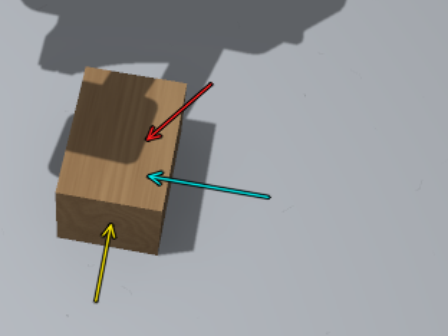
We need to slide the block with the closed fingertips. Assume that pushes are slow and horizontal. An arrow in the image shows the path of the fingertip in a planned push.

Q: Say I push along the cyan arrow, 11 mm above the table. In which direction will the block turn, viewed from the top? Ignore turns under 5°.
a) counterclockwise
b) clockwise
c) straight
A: c
